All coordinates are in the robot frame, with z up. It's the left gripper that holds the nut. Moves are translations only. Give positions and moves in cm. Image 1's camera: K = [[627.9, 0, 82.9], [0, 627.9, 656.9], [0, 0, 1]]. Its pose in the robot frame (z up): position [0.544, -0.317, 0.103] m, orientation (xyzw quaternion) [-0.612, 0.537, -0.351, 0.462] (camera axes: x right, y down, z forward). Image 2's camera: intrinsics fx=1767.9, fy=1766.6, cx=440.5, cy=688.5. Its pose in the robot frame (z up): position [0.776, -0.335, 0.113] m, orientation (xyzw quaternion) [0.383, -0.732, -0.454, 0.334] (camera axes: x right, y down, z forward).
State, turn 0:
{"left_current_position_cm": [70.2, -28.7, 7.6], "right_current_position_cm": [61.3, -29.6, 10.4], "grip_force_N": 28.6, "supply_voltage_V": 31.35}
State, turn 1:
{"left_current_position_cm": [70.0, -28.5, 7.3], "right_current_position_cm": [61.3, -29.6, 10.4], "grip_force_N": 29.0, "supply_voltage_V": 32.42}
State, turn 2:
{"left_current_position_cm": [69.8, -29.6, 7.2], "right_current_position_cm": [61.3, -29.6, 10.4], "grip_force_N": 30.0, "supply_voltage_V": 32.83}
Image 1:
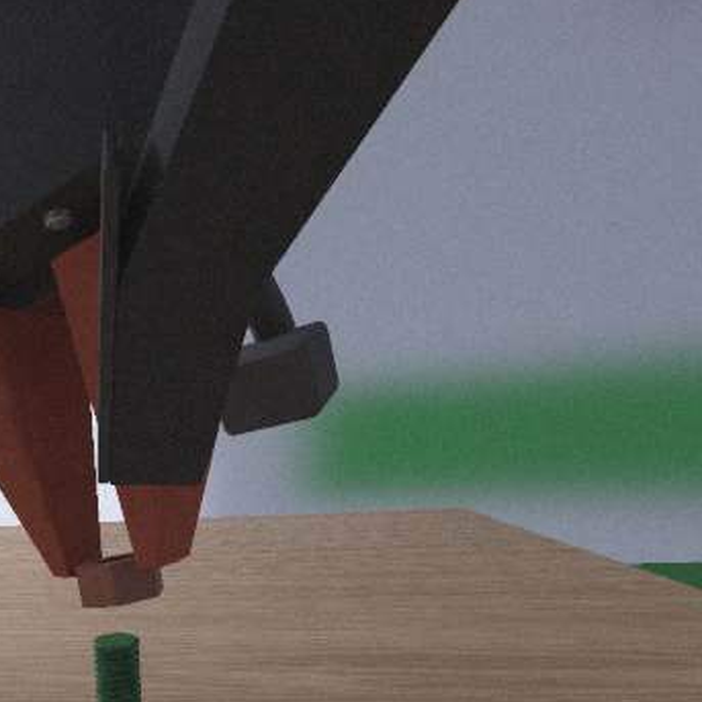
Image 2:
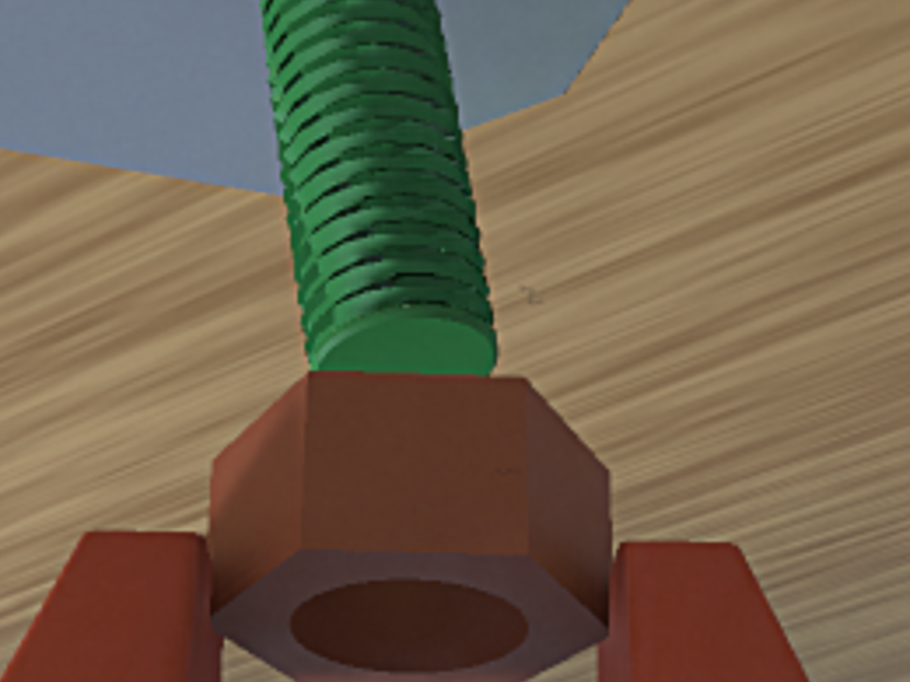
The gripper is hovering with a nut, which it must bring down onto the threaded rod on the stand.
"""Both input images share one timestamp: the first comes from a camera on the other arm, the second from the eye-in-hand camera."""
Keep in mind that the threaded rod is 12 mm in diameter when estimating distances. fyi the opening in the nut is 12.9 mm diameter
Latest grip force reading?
30.0 N

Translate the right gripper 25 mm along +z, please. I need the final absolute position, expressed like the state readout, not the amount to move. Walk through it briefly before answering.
Now at [61.3, -29.6, 10.4]
Move by [0.0, 0.0, 2.5]
x: 61.3 + 0.0 = 61.3
y: -29.6 + 0.0 = -29.6
z: 10.4 + 2.5 = 12.9
Answer: [61.3, -29.6, 12.9]
